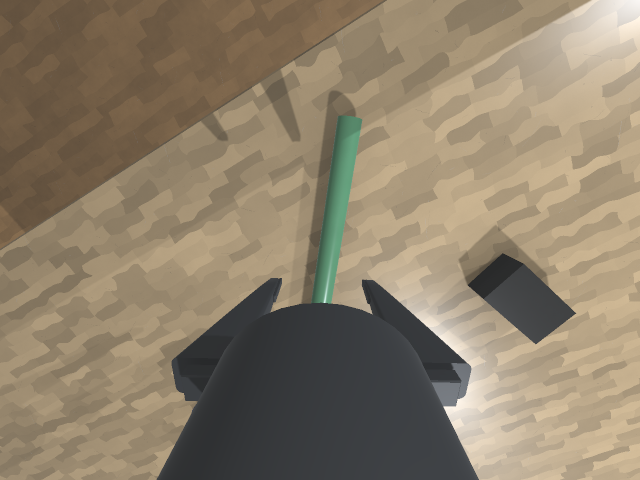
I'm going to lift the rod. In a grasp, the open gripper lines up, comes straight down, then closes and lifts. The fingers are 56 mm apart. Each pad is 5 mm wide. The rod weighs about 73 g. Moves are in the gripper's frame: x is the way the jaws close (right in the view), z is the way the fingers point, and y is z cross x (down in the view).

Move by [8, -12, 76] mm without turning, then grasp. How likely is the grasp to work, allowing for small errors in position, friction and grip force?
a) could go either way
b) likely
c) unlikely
a

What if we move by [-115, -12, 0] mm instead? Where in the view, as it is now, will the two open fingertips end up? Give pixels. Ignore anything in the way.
[115, 261] and [196, 263]

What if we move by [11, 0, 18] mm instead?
[299, 270] and [372, 272]

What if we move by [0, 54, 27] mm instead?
[288, 323] and [353, 324]

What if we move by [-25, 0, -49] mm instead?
[218, 321] and [326, 323]
